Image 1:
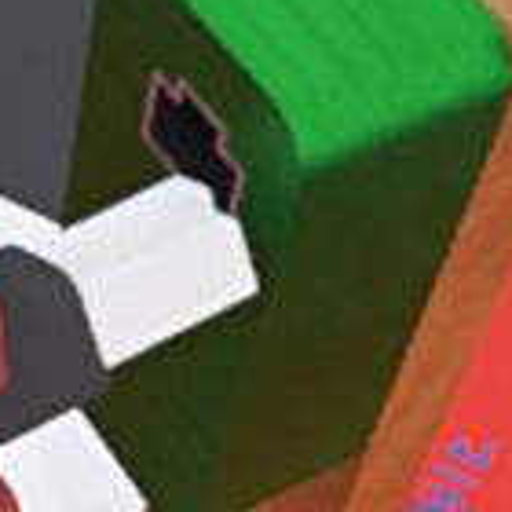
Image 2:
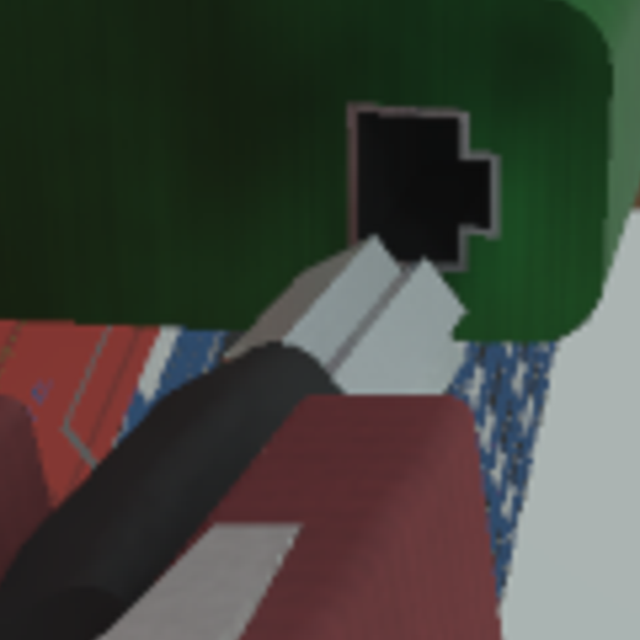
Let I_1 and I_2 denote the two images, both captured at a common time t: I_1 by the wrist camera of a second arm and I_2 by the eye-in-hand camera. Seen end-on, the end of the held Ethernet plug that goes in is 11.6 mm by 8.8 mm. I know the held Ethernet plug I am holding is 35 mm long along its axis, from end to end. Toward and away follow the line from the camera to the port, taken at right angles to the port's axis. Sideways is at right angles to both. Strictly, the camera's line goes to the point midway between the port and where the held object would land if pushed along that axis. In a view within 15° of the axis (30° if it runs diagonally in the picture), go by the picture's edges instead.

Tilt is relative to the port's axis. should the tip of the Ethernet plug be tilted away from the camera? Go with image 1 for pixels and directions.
yes
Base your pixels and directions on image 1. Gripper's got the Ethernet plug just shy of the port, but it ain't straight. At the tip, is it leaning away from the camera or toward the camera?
Toward
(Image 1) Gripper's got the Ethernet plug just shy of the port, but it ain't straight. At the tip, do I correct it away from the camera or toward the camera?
Away
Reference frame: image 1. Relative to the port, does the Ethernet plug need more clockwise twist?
Yes.
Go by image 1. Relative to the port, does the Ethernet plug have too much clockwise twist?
No.
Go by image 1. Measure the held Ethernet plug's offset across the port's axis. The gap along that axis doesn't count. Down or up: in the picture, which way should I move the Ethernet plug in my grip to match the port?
up
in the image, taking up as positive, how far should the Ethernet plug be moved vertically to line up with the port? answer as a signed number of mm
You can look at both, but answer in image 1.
+7.5 mm
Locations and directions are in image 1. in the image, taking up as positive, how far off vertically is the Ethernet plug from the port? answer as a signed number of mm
-7.5 mm
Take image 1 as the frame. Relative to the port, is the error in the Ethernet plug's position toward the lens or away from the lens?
Toward the lens
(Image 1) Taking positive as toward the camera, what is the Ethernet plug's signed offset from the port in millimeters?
+4.0 mm
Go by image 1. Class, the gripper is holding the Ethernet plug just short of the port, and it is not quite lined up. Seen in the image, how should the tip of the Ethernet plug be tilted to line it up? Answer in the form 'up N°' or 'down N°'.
down 3°
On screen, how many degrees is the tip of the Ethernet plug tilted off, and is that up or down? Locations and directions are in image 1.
3°, up
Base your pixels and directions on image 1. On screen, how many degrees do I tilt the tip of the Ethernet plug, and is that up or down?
3°, down
